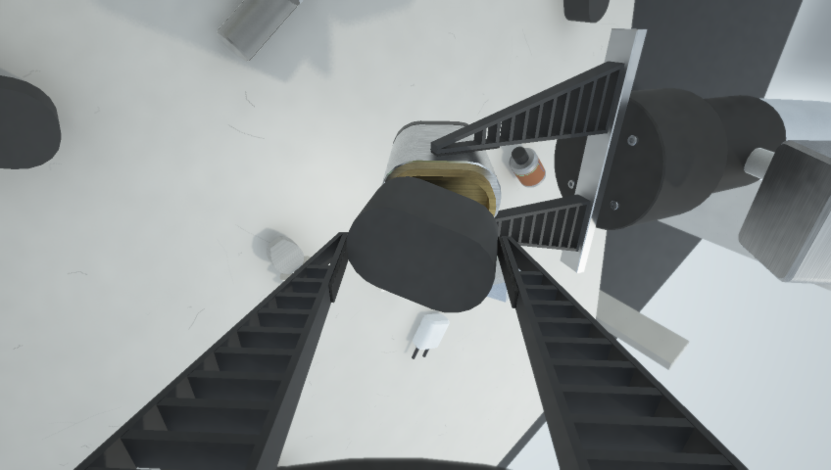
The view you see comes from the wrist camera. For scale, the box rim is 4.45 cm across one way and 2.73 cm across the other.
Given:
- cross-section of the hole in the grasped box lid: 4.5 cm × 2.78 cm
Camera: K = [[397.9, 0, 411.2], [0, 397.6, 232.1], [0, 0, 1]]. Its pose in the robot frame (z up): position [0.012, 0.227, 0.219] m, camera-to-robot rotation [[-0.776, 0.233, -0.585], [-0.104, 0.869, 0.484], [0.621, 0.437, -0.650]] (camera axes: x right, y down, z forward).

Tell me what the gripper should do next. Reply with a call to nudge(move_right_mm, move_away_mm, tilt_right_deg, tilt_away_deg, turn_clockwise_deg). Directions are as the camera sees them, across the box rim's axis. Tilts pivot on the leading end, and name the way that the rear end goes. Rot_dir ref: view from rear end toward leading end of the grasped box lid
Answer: nudge(3.3, 0.2, 11, 0, -17)

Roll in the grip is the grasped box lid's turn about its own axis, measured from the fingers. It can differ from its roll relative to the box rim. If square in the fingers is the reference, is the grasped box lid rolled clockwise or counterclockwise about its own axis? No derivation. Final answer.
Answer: clockwise

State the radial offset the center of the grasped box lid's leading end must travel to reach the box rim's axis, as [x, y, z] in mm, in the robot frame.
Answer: [-2.5, -0.4, 2.2]

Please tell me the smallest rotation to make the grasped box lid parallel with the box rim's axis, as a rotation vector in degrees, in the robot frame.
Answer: [2, -11, -1]

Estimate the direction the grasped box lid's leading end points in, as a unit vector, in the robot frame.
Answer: [-0.78, -0.04, -0.62]

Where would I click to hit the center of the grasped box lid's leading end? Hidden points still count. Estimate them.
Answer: [432, 225]

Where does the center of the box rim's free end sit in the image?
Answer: [440, 208]

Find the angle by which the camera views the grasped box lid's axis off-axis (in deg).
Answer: 30.3 degrees

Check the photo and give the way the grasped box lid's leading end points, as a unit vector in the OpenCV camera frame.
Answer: [0.23, -0.49, 0.84]

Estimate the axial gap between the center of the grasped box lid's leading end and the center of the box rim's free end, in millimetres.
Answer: 14.9 mm

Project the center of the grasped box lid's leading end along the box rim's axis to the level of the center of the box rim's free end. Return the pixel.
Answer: [432, 208]
